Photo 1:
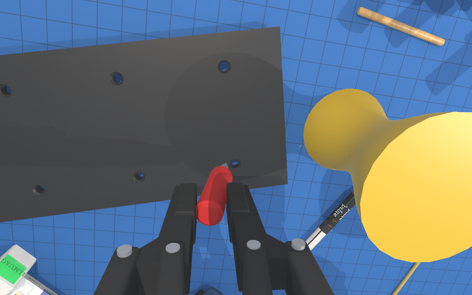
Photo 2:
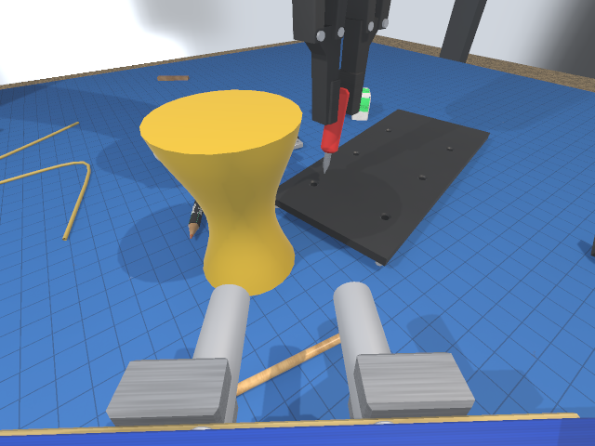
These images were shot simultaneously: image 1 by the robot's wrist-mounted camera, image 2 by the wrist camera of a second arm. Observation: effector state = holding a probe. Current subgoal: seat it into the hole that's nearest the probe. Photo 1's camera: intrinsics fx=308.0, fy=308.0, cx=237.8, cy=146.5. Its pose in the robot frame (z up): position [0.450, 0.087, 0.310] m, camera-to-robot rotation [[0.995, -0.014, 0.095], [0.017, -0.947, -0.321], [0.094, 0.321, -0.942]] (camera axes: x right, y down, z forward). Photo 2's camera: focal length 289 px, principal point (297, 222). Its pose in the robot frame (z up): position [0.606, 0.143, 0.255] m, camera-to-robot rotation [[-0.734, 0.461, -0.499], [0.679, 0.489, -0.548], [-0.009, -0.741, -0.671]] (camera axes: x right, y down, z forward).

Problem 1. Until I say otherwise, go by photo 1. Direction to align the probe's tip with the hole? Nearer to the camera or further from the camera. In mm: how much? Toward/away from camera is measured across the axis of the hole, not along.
Further, 5.6 mm
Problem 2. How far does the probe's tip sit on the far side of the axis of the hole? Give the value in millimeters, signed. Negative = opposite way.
-5.6
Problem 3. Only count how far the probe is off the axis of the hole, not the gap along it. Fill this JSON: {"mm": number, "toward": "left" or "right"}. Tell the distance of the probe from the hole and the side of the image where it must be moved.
{"mm": 5.7, "toward": "right"}
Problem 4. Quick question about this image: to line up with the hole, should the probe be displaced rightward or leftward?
It should be displaced rightward.
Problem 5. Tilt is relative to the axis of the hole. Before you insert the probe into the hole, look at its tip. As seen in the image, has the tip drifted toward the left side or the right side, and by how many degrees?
The right side, 10.4 degrees
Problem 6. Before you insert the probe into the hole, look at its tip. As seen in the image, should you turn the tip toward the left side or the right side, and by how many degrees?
The left side, 10.4 degrees
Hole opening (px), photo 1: (235, 164)
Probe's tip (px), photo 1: (225, 163)
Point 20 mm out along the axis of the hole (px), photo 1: (238, 177)
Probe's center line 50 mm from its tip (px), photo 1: (212, 203)
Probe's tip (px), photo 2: (324, 173)
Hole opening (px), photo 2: (313, 183)
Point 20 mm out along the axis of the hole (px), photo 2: (314, 161)
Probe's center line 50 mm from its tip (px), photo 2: (337, 106)
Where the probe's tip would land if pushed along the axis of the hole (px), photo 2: (323, 182)
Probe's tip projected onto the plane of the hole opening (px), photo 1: (225, 158)
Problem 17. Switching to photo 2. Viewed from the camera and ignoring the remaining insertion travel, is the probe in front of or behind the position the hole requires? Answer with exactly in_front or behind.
behind
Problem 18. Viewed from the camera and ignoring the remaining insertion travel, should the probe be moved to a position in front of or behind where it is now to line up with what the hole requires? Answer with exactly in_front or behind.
in_front
